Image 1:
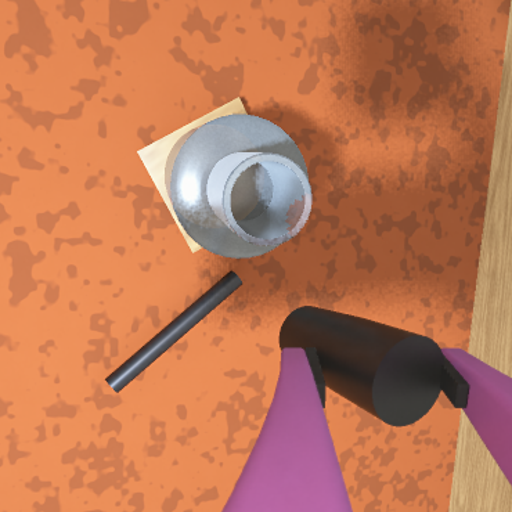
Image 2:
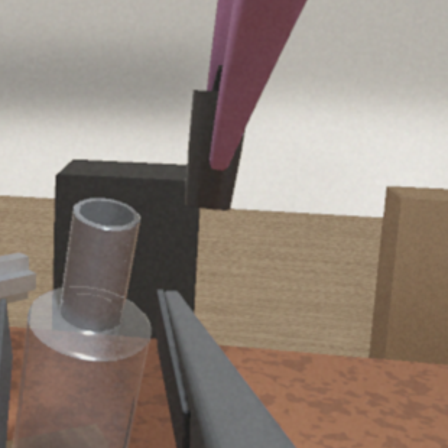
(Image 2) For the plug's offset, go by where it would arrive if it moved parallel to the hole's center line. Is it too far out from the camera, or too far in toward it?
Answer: Too far out from the camera, 13 mm.
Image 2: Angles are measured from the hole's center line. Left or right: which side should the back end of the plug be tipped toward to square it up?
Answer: Right
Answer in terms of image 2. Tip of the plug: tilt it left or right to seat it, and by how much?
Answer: Left by 4°
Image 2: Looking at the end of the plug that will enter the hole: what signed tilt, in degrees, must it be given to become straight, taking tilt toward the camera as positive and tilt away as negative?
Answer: -18°
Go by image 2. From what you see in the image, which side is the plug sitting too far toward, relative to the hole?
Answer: The right
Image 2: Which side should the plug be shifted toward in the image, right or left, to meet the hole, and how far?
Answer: Left, 34 mm
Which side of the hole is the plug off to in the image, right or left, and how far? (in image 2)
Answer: Right, 34 mm
